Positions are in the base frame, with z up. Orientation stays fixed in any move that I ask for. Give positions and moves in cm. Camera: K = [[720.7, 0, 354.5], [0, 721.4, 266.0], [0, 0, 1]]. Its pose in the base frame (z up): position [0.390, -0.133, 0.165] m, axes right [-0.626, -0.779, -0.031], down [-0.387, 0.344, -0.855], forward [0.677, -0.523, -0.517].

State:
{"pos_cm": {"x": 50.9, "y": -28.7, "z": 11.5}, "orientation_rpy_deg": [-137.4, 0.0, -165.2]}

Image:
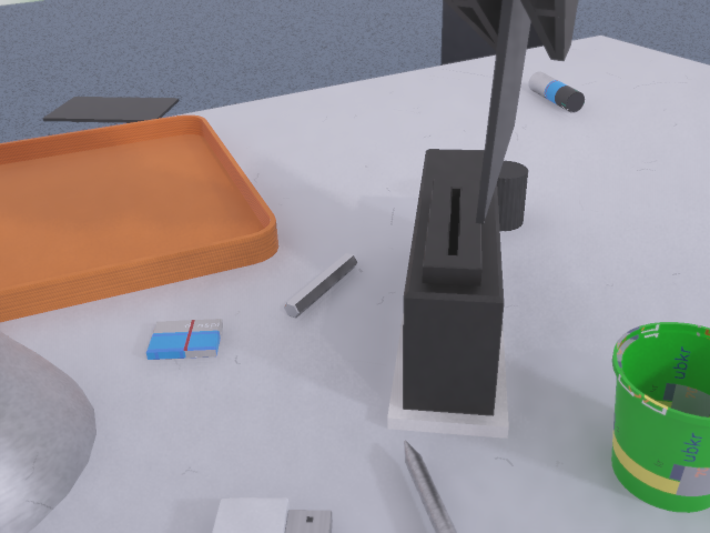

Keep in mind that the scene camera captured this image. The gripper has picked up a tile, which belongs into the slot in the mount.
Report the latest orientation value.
[-137.4, 0.0, -165.2]

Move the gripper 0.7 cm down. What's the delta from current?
{"x": 0.0, "y": 0.0, "z": -0.7}
